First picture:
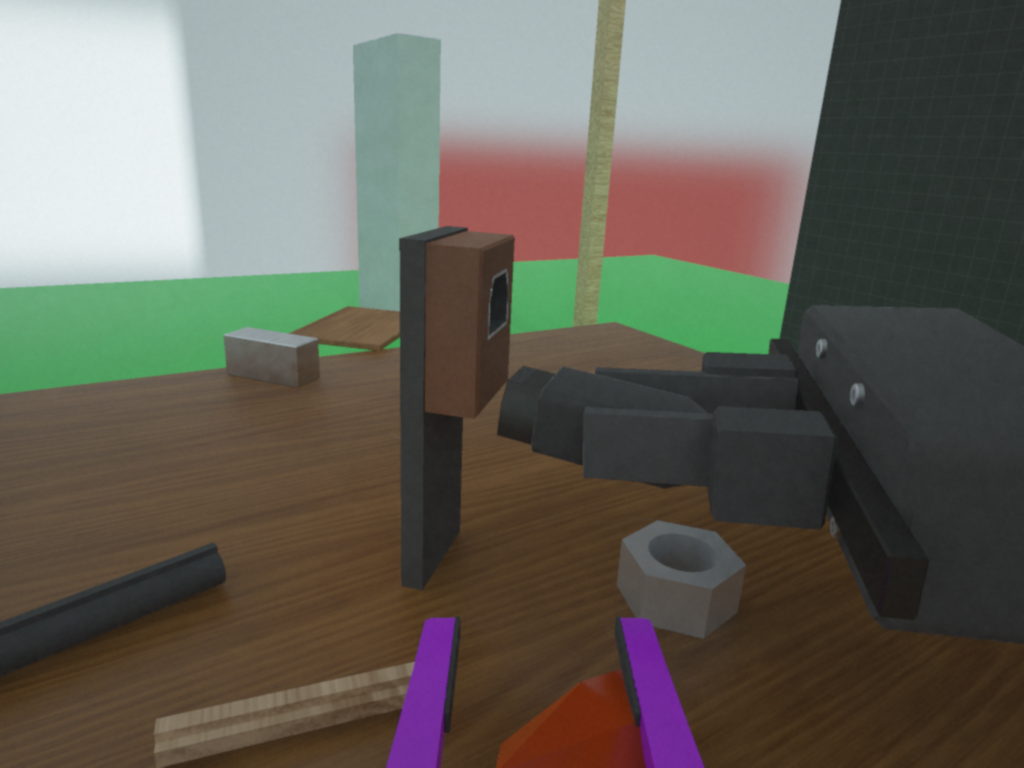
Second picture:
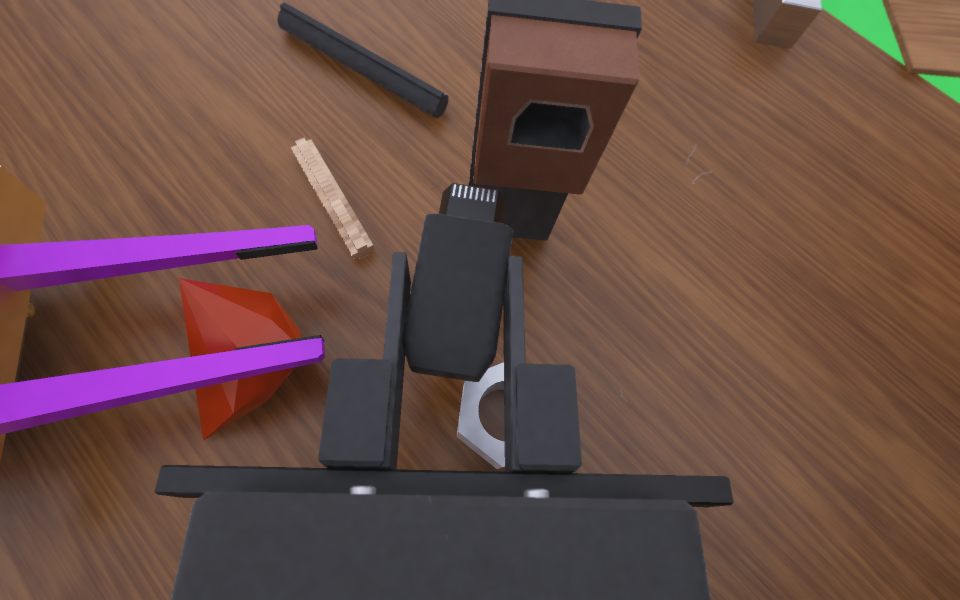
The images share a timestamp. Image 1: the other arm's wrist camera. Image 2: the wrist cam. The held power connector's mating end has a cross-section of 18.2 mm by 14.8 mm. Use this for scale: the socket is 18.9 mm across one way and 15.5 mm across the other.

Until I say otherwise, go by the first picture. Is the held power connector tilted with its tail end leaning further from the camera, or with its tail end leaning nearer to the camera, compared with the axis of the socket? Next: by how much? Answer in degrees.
nearer, 2.4 degrees

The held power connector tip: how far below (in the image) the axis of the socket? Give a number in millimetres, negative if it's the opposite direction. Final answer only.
26.0

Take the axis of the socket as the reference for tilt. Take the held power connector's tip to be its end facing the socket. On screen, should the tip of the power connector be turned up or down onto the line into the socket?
down

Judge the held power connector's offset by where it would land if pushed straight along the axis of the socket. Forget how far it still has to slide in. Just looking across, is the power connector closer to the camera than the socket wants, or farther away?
closer

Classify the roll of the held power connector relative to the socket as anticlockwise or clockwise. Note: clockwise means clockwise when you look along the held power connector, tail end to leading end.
anticlockwise

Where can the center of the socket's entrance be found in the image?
(498, 302)

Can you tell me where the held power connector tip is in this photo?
(511, 397)

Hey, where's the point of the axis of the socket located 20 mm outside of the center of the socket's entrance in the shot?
(567, 309)

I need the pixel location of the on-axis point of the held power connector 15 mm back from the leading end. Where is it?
(564, 411)

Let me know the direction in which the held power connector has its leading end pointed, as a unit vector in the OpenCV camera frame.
[-0.94, -0.24, 0.25]

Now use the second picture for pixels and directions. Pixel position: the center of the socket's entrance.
(551, 127)

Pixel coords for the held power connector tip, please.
(474, 198)

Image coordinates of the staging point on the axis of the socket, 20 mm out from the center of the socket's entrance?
(550, 194)

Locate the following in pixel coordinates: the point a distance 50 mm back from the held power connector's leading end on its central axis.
(445, 371)

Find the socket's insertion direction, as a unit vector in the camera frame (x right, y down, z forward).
[0.07, -0.93, 0.36]

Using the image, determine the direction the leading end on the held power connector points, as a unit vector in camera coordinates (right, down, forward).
[0.15, -0.95, 0.27]

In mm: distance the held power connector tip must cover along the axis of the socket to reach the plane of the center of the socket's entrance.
9.3 mm

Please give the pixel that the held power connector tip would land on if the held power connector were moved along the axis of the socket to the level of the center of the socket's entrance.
(476, 171)

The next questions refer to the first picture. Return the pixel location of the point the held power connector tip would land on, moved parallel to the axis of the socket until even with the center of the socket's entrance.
(478, 393)

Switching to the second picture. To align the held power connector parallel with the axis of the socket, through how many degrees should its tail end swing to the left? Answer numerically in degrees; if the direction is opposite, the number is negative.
-4.8
